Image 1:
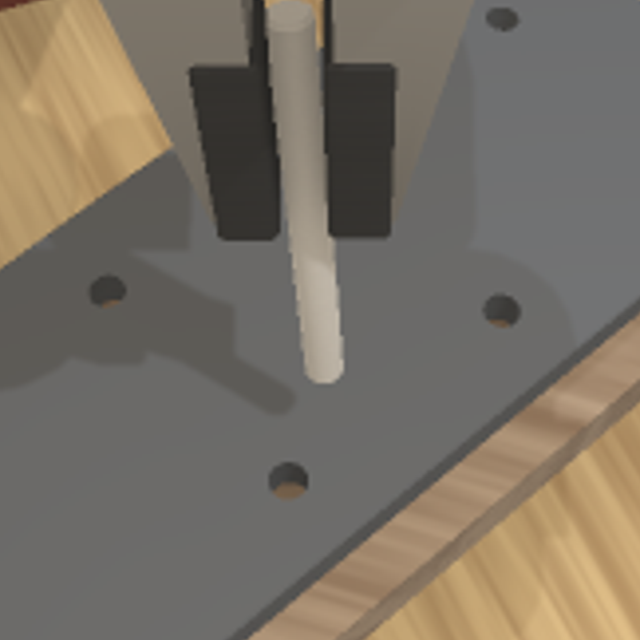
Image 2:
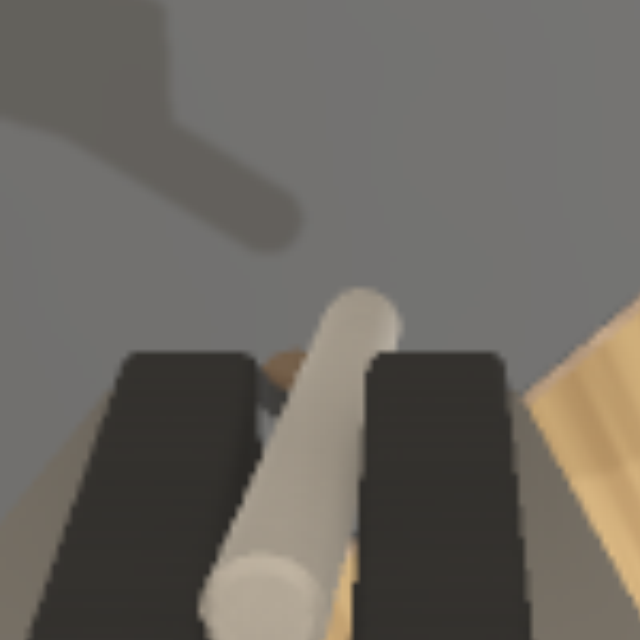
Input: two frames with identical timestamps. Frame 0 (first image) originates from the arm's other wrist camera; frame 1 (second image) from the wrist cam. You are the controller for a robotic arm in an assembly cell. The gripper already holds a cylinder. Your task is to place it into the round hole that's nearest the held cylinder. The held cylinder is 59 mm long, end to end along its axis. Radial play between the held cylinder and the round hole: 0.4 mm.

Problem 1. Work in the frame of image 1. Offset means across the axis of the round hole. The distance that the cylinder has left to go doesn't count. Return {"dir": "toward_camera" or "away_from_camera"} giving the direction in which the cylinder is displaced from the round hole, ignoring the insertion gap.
{"dir": "away_from_camera"}

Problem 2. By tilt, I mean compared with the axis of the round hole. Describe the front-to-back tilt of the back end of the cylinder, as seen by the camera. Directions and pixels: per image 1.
Leaning away from the camera

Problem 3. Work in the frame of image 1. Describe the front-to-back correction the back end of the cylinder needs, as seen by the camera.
Leaning toward the camera

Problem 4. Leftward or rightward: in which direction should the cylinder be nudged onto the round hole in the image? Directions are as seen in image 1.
Leftward

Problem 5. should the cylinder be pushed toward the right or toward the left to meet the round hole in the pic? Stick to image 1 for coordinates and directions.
toward the left

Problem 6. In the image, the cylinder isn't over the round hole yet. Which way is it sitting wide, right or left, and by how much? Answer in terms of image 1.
Right, 5.3 mm

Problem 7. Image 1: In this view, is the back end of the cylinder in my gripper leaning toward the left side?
Yes

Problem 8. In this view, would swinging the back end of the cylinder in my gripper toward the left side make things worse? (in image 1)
Yes

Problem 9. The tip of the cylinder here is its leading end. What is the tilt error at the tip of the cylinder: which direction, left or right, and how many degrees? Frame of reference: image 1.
Right, 3°
